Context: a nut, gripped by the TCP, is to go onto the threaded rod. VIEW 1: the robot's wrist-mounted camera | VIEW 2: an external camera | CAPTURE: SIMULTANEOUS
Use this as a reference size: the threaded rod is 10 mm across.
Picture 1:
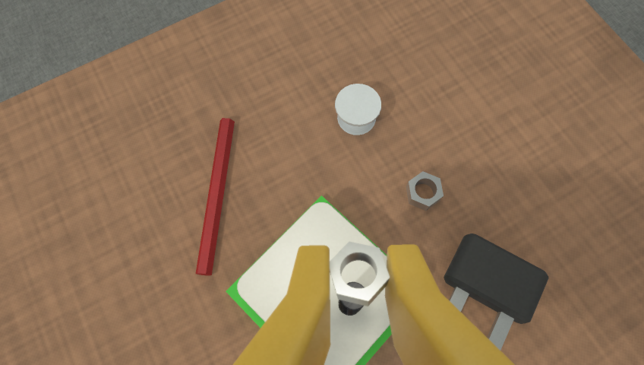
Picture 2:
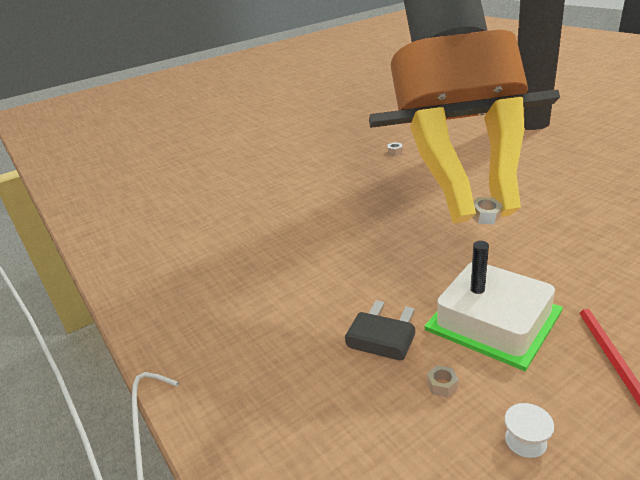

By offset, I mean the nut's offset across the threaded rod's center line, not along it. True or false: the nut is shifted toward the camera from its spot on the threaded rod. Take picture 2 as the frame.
True
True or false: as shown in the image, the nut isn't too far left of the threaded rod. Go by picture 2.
True
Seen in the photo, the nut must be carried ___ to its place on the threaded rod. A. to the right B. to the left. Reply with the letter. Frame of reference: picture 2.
B
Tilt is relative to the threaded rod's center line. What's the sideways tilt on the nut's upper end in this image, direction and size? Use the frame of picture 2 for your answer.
Right, 5.7°
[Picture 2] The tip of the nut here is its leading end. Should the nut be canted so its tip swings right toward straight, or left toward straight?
Right
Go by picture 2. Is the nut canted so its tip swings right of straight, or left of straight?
Left
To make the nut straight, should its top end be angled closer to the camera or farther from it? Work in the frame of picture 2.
It should be angled farther from the camera.
